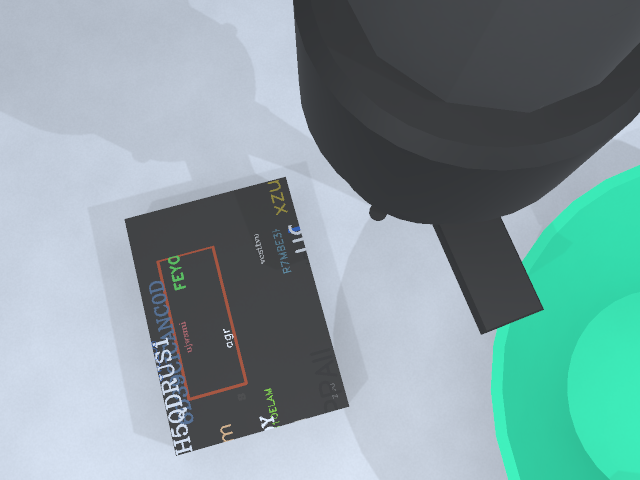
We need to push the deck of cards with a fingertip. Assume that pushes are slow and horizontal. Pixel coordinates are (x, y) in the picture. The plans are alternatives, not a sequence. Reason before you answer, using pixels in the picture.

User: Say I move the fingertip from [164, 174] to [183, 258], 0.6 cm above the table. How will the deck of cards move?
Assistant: Center of mass: [236, 312]
Looking along the push, its line passes 1.5 cm right of the center of mass.
Pushing on the right turns it counterclockwise.
Answer: It slides, and turns counterclockwise by about 10° (seen from above).

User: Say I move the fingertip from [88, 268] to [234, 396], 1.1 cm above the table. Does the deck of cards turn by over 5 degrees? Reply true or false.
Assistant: Center of mass: [236, 312]
Looking along the push, its line passes 2.3 cm right of the center of mass.
Pushing on the right turns it counterclockwise.
Answer: true

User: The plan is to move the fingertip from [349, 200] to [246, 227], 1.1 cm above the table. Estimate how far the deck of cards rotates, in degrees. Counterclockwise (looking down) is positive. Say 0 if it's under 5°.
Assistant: Center of mass: [236, 312]
Looking along the push, its line passes 3.0 cm right of the center of mass.
Pushing on the right turns it counterclockwise.
Answer: 19

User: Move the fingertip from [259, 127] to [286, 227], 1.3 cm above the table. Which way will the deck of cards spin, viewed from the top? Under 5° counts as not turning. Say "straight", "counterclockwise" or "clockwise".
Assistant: Center of mass: [236, 312]
Looking along the push, its line passes 2.6 cm left of the center of mass.
Pushing on the left turns it clockwise.
Answer: clockwise

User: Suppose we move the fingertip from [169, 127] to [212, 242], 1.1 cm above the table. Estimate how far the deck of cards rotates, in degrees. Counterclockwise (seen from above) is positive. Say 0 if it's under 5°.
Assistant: Center of mass: [236, 312]
Looking along the push, its line passes 0.1 cm left of the center of mass.
That leaves almost no lever to turn it.
Answer: 0
